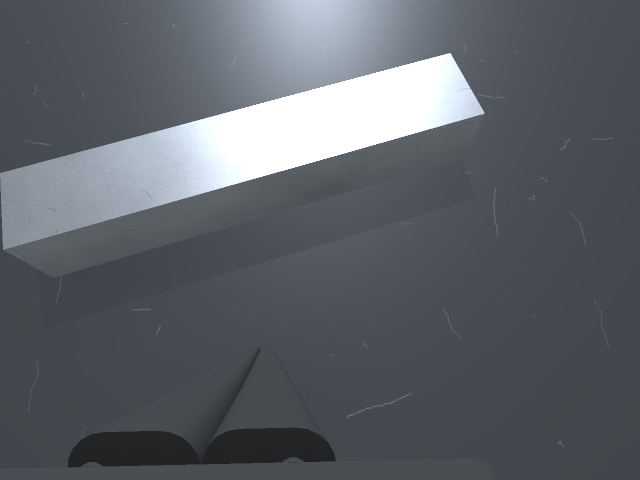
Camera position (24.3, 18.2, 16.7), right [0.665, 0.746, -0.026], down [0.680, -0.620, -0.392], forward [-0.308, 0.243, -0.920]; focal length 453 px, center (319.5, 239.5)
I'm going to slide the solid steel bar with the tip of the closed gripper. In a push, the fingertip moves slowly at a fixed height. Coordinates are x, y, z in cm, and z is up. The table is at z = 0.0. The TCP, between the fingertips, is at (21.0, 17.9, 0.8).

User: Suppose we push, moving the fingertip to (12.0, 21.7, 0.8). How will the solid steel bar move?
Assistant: It slides, and turns clockwise by about 30° (seen from above).

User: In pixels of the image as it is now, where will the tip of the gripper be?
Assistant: (198, 139)

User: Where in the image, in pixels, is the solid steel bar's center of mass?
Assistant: (252, 165)
